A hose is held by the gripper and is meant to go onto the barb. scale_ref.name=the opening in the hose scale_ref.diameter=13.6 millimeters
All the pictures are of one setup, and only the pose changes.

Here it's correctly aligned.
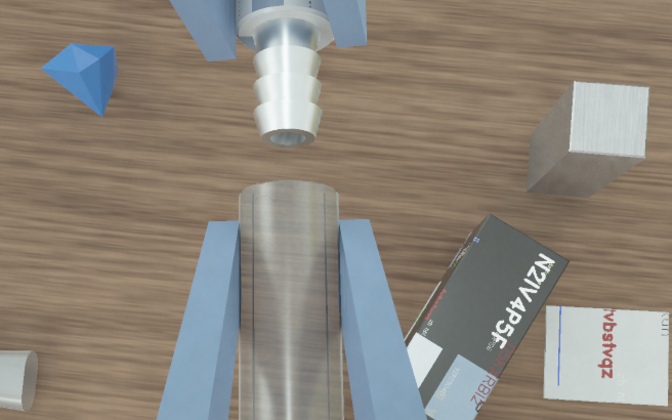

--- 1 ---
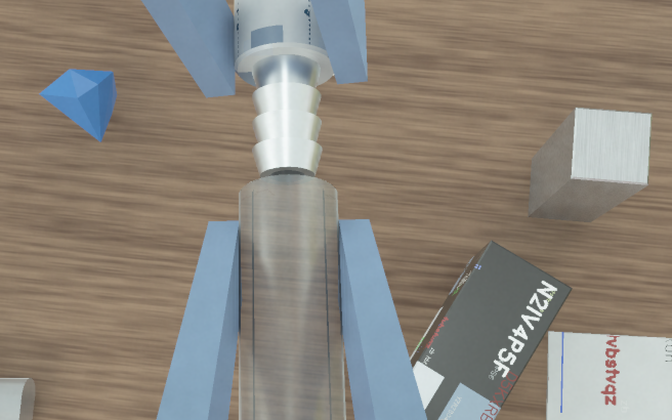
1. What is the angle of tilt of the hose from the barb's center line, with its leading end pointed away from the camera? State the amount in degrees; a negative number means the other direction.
+5
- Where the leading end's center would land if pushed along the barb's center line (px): (287, 179)
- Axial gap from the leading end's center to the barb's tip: 2.8 mm

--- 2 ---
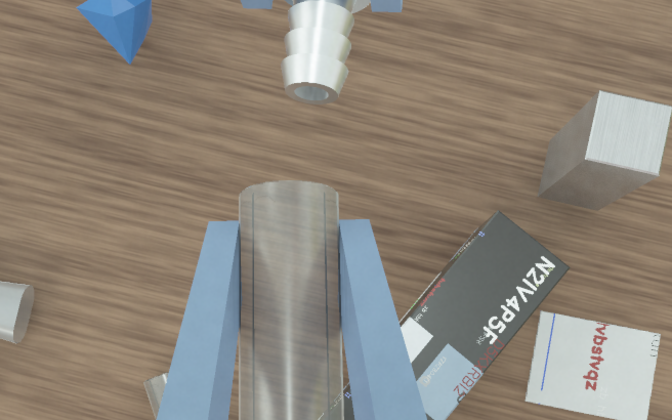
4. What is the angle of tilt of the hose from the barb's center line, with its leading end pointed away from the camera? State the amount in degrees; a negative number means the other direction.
+1
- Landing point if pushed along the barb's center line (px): (302, 90)
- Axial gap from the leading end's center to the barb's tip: 20.9 mm

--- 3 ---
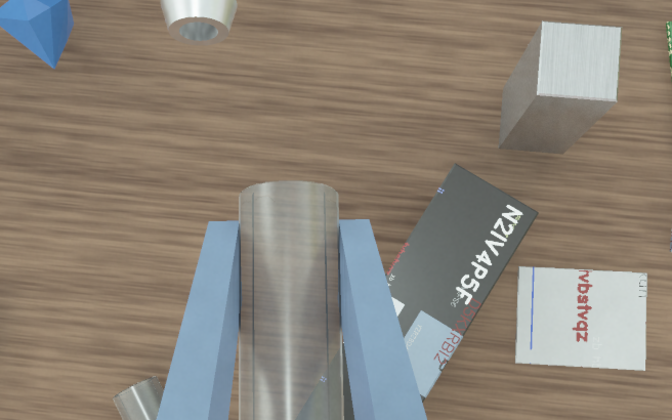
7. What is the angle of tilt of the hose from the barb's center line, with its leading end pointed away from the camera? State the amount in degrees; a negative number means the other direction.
0
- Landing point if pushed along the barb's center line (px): (287, 76)
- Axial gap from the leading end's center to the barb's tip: 23.8 mm

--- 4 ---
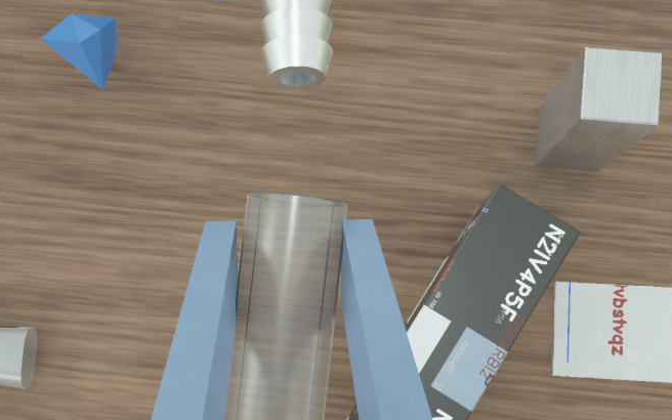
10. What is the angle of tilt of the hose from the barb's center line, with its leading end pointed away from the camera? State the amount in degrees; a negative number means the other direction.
-11
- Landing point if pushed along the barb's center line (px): (296, 92)
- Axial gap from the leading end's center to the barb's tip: 21.0 mm

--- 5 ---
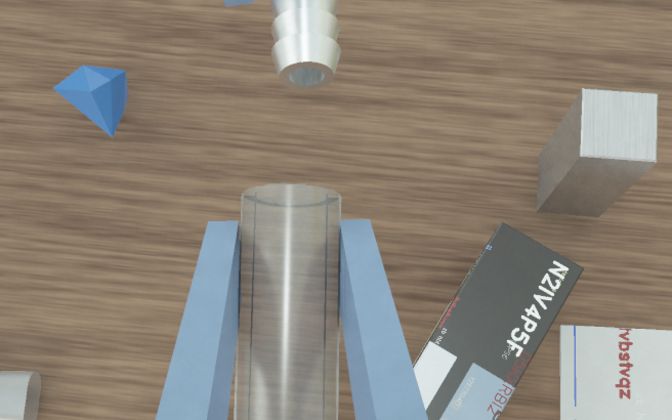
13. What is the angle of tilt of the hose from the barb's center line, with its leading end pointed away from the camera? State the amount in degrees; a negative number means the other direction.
-8
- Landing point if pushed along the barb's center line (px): (290, 90)
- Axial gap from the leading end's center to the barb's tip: 22.0 mm

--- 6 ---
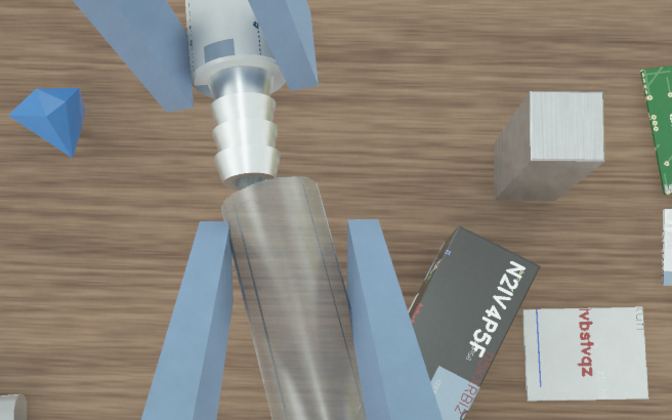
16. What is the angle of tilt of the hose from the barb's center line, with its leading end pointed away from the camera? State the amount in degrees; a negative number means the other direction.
+2
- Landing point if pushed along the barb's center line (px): (266, 169)
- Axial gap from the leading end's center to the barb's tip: 5.4 mm

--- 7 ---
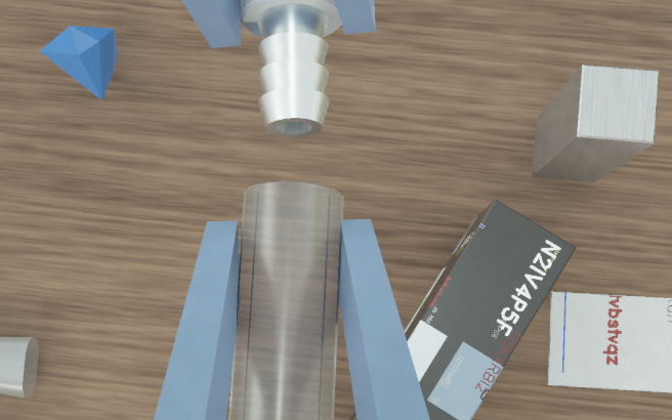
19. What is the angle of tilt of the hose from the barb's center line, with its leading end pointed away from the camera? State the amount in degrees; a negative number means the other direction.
0
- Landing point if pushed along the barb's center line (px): (293, 134)
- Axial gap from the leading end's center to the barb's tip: 11.8 mm
